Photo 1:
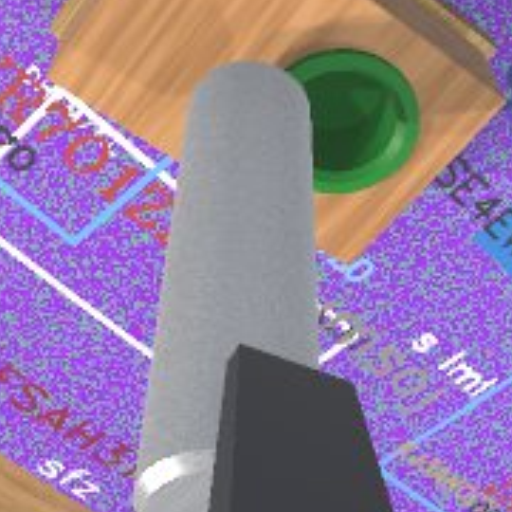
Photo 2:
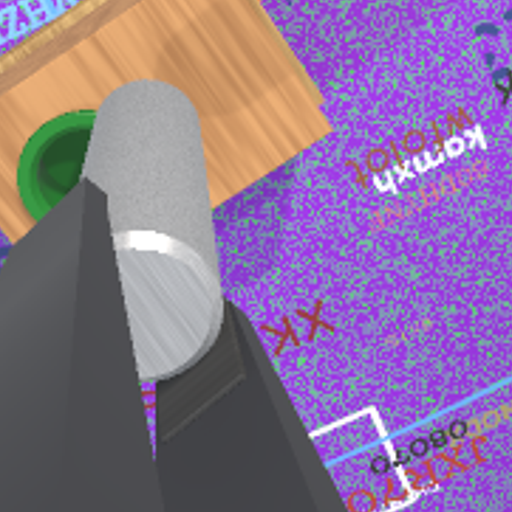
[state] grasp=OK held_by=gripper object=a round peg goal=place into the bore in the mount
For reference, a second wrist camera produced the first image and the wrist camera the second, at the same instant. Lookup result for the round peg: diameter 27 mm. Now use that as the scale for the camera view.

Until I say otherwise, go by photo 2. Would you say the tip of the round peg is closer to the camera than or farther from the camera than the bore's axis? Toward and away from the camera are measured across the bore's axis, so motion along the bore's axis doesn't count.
Closer
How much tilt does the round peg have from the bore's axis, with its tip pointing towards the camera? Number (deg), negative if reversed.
-3.6
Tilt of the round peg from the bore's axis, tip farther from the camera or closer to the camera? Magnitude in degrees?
Farther, 3.6°
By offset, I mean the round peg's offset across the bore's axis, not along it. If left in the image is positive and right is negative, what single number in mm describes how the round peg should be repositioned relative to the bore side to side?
+16 mm
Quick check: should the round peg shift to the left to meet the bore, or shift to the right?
It should shift to the left.
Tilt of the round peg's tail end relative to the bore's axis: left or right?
Left
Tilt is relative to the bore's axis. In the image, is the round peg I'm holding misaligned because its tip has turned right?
Yes
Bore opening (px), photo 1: [340, 126]
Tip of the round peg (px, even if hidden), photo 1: [249, 109]
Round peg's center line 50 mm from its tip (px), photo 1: [241, 258]
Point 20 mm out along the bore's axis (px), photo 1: [348, 171]
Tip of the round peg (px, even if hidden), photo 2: [147, 128]
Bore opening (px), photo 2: [87, 179]
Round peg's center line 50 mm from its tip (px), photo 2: [143, 194]
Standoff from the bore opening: 8 mm
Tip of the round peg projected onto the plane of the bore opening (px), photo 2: [145, 118]
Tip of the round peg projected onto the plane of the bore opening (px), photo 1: [248, 91]
